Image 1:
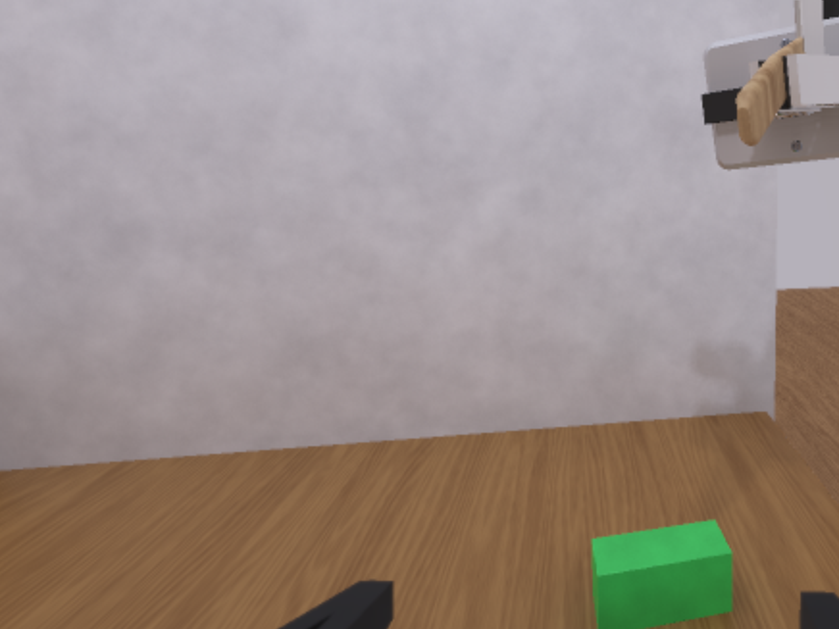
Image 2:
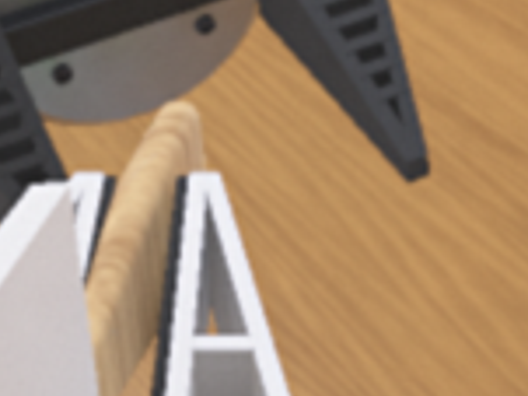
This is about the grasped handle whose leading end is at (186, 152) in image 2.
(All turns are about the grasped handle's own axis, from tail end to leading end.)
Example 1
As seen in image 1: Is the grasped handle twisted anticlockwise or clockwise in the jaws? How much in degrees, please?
Clockwise, 5°

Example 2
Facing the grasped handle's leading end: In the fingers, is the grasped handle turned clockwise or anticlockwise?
Clockwise

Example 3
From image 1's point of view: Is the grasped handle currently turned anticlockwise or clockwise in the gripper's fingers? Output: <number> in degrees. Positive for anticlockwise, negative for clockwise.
-5
